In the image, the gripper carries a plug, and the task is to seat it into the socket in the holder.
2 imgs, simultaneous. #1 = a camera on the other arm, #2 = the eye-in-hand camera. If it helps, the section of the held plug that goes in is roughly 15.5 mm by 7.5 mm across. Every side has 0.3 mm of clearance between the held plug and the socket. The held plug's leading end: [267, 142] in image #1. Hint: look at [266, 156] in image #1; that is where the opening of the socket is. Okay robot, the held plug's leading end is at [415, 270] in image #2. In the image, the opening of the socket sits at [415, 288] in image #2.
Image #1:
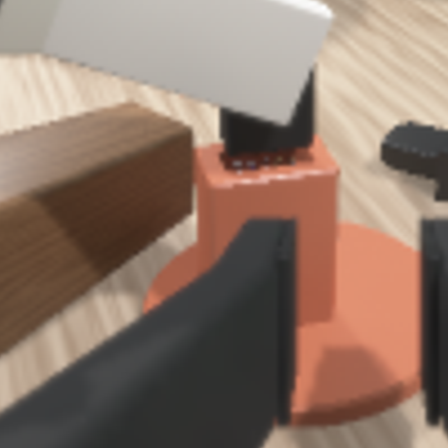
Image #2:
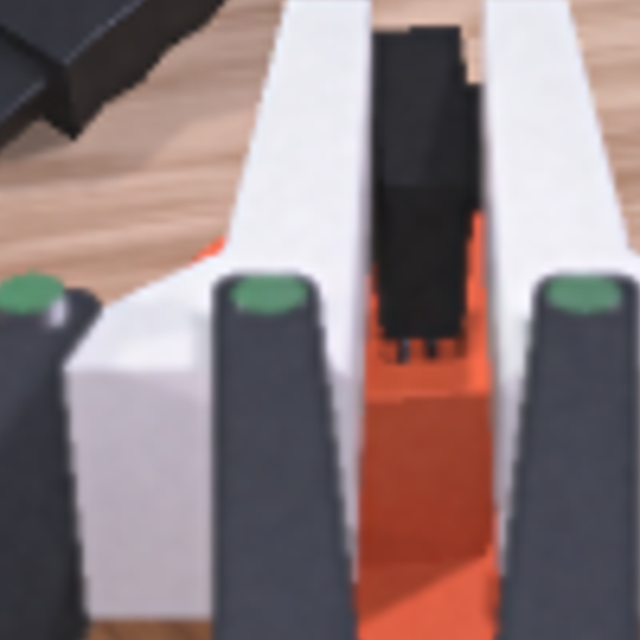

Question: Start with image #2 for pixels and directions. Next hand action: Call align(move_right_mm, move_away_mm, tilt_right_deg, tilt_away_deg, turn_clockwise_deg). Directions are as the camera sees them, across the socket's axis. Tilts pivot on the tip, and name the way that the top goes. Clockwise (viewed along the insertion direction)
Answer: align(0.1, -0.1, 0, 0, 0)
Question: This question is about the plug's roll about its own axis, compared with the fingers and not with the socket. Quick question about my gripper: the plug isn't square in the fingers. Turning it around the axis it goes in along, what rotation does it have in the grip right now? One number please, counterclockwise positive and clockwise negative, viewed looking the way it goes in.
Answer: 5.5°
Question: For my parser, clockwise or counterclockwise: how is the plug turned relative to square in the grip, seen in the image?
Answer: counterclockwise
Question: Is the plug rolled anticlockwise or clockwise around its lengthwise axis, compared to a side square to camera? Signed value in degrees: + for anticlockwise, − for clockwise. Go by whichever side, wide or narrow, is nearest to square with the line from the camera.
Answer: 7.6
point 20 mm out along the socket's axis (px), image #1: [267, 51]
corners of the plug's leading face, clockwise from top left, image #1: [219, 138], [303, 128], [315, 147], [228, 158]
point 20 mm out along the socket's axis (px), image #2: [422, 150]
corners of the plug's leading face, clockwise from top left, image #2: [367, 205], [447, 200], [465, 339], [380, 344]
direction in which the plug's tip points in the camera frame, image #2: [-0.03, 0.64, 0.77]
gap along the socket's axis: 3 mm
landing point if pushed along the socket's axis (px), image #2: [414, 287]
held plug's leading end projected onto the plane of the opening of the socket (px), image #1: [267, 156]
